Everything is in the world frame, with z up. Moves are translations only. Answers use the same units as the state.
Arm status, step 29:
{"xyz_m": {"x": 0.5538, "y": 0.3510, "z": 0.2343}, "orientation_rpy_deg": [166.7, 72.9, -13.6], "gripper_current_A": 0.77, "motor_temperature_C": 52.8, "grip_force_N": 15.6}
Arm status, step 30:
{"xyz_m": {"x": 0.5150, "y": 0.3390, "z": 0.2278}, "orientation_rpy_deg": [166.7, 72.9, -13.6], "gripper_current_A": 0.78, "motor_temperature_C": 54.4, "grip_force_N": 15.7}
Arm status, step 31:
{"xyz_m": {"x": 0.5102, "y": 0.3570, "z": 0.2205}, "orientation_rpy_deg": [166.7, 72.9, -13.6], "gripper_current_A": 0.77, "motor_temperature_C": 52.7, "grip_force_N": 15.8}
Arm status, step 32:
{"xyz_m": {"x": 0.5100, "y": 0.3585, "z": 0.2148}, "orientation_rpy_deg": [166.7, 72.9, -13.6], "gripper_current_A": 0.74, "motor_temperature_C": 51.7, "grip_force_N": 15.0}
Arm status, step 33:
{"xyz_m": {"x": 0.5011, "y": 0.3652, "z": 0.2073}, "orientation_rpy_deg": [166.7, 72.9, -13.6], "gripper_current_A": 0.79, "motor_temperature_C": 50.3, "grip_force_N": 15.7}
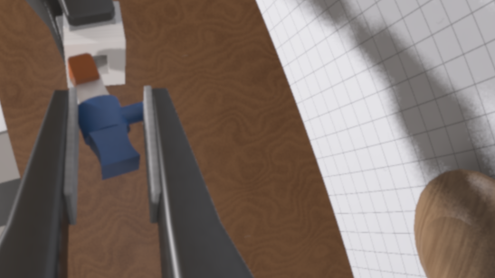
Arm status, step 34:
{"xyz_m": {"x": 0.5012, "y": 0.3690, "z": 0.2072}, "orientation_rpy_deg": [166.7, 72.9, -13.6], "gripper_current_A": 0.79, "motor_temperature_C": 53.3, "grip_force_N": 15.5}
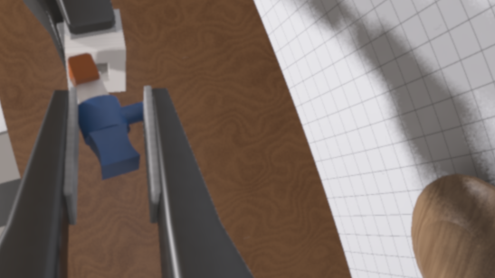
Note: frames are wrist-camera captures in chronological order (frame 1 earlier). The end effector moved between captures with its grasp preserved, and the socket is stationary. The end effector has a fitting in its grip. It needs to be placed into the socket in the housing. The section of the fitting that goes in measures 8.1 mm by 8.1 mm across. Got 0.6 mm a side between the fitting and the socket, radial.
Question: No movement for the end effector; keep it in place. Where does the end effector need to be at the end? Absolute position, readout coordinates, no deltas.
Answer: {"x": 0.5012, "y": 0.3690, "z": 0.2072}
